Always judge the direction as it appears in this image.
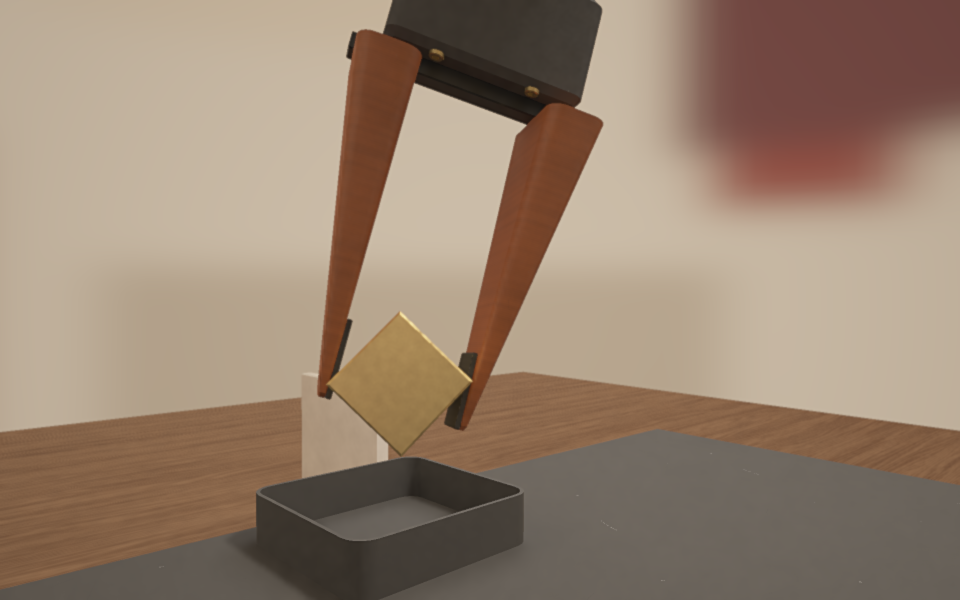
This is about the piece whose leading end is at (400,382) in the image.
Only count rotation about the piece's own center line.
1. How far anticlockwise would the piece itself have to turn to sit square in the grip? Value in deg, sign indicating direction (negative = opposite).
+30
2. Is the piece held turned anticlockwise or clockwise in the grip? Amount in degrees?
clockwise, 30°
